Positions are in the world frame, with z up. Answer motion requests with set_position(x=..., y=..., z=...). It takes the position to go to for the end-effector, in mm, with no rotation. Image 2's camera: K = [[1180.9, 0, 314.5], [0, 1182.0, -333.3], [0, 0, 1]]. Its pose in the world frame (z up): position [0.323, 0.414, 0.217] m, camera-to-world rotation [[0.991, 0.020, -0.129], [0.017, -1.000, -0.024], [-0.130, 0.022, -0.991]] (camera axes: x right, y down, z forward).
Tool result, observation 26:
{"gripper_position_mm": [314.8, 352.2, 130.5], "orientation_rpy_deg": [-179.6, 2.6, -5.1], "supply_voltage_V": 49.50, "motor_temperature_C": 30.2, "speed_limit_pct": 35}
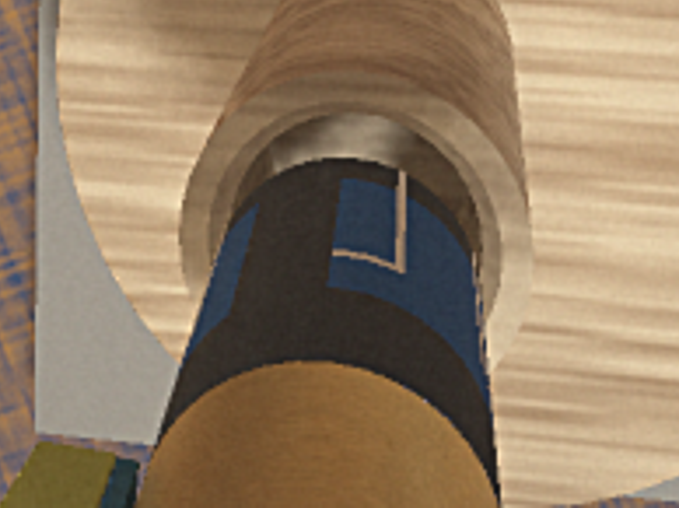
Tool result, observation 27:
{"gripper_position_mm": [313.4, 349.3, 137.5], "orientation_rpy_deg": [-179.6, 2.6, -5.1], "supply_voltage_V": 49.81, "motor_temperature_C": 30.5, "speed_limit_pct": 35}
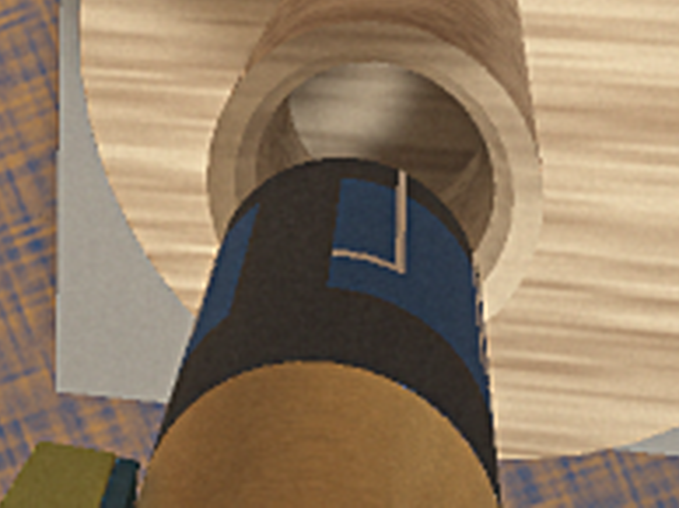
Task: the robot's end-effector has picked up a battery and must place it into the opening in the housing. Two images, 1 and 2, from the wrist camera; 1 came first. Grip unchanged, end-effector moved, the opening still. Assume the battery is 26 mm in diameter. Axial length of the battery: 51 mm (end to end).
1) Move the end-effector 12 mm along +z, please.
set_position(x=313.4, y=349.3, z=149.5)
